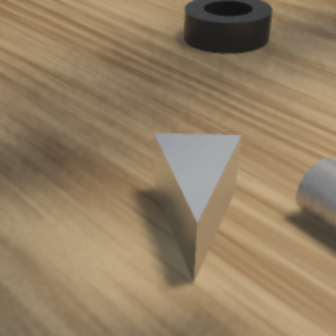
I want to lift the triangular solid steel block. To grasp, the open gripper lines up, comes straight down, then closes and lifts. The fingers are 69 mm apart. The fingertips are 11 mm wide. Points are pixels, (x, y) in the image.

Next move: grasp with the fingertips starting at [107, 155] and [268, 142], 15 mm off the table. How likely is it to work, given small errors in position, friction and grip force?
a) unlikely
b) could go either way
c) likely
a
